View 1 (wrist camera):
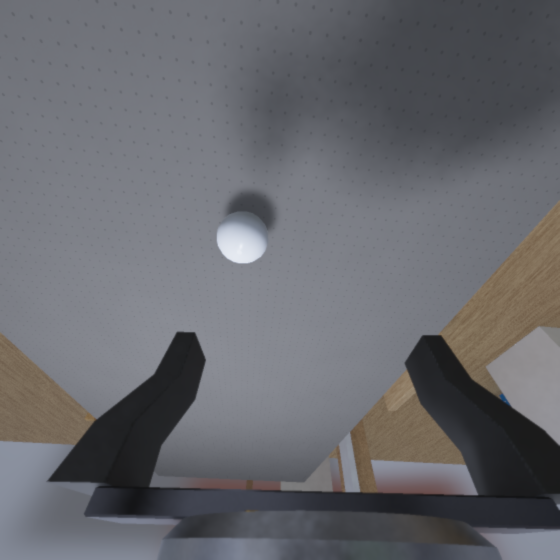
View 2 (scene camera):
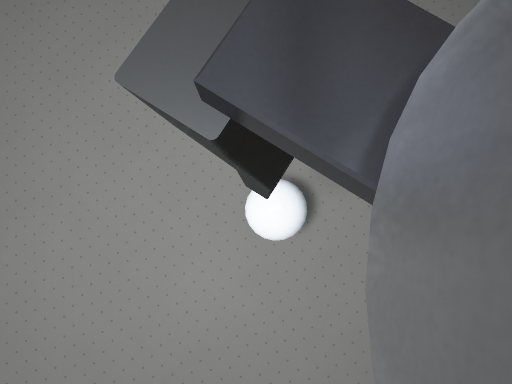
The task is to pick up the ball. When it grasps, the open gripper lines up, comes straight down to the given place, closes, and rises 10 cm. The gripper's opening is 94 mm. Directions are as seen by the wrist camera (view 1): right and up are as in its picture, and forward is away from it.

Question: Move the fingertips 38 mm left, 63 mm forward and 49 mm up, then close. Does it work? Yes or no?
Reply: No
